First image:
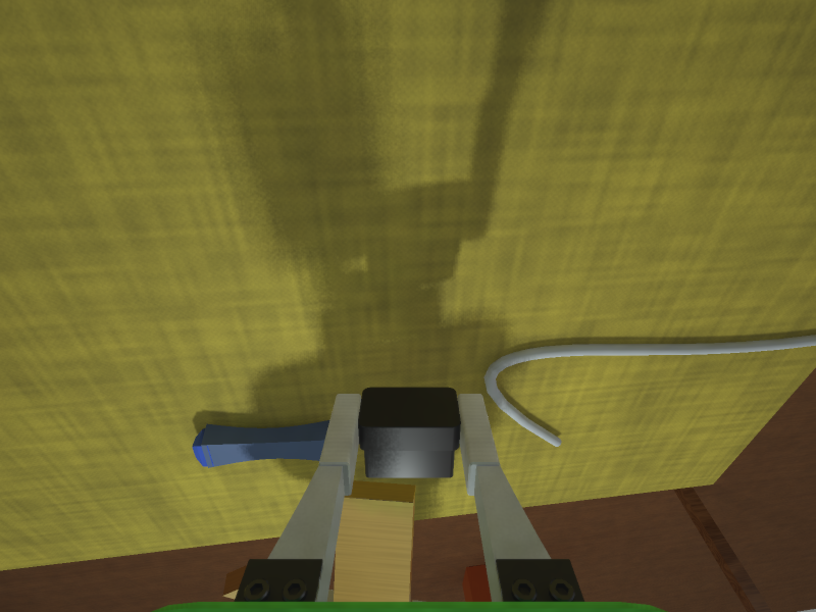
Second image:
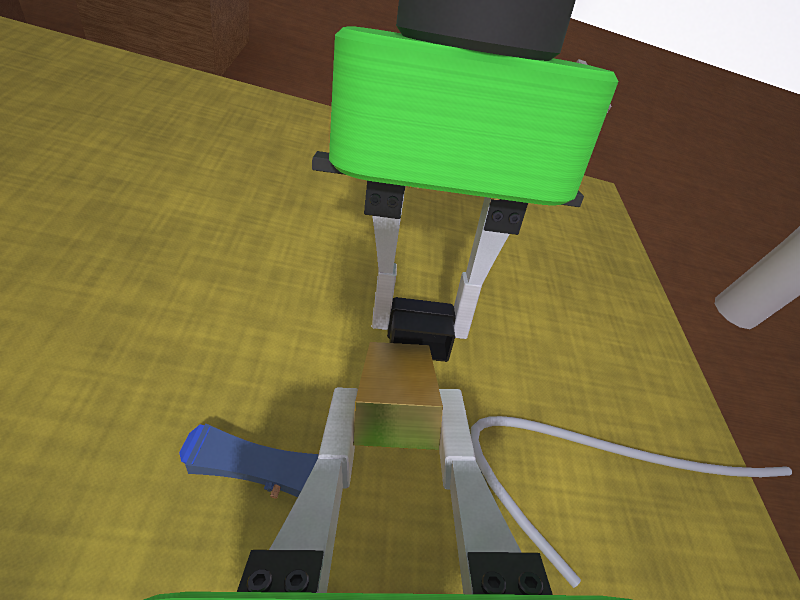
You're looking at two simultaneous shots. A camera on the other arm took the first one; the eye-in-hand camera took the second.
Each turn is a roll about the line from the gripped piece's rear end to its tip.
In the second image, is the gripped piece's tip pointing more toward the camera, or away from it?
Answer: Away
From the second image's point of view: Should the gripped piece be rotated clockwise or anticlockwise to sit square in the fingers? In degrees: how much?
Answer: Anticlockwise, 3°
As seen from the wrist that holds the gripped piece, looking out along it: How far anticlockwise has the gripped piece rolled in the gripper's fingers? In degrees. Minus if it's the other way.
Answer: -3
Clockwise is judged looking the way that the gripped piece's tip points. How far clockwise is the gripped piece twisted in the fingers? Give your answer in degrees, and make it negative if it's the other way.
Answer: 3
